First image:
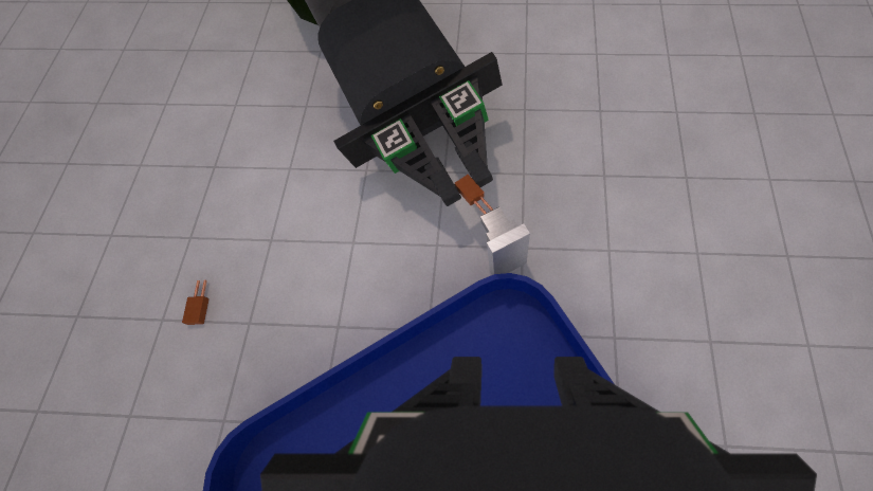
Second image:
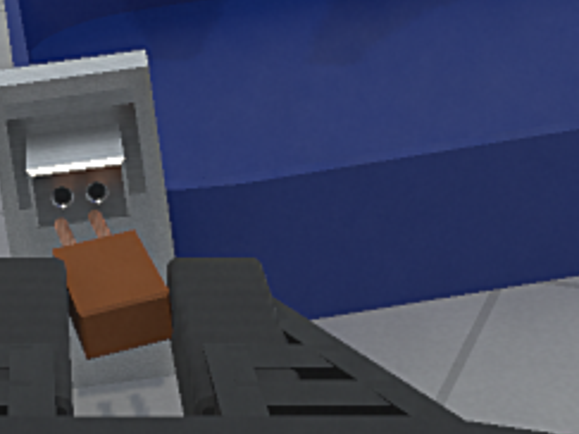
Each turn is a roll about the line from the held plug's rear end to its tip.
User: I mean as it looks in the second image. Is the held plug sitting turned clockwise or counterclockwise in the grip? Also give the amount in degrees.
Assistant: 10° counterclockwise
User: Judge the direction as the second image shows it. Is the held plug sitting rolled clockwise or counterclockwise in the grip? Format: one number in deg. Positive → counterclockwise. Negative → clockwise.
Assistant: 10
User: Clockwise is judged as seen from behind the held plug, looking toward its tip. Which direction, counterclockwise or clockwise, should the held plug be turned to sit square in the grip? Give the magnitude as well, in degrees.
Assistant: 10° clockwise
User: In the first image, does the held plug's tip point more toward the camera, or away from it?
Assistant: toward
